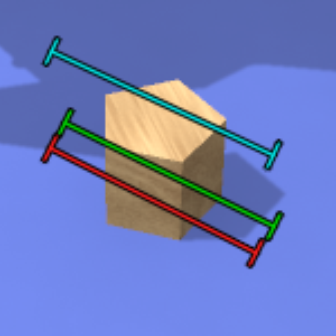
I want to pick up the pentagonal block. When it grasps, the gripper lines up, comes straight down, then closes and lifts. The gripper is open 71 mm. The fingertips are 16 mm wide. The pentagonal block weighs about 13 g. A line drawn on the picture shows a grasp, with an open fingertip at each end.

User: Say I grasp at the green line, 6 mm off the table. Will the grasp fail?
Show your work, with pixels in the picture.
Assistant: Open fingertips: [64, 122] and [274, 226]
Way in: clear.
The fingers overlap it by 22 mm from their tips.
Width at the pads: 31 mm
Once gripped, the pads press on it head-on.
Weight: about 13 g
Center of mass: [158, 159], 4 mm horizontally from the middle of where it's gripped
The pads can hold that.
Answer: No.
